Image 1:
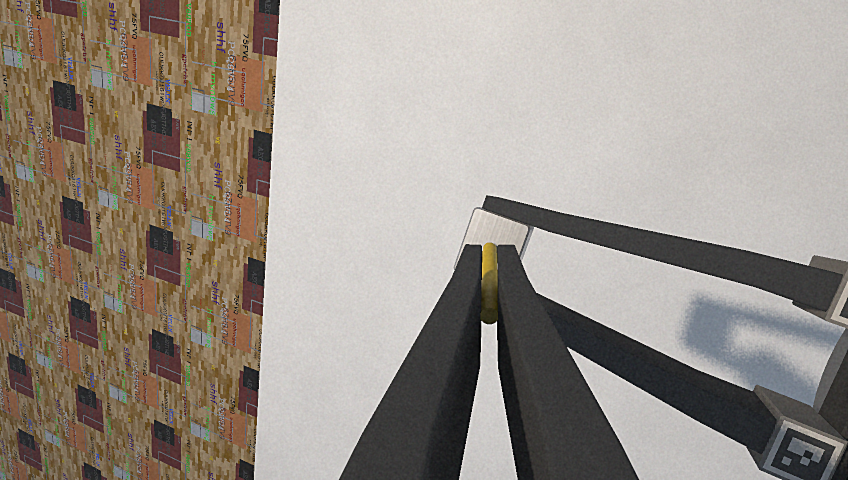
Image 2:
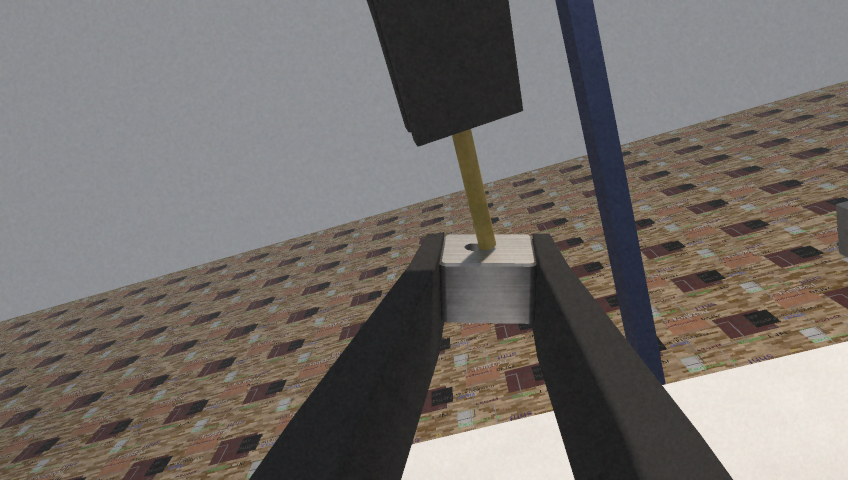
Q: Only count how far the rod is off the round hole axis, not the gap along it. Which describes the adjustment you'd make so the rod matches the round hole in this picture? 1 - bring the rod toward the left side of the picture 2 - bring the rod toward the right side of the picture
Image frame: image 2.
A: 1
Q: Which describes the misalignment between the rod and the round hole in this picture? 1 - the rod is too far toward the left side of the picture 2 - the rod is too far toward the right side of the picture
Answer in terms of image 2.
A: 2
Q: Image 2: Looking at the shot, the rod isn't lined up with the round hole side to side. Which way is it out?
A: Right
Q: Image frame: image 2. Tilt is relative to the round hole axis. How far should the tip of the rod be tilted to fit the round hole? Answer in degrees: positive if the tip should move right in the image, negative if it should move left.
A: -11°
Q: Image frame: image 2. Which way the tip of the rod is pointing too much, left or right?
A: It points too much to the right.
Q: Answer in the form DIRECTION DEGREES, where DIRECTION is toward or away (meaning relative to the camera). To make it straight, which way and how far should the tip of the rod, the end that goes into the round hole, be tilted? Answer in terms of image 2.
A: toward 13
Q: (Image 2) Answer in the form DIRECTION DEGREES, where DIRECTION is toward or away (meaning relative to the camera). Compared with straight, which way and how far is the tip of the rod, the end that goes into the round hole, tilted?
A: away 13
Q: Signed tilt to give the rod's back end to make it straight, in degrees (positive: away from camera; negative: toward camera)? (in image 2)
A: +13°
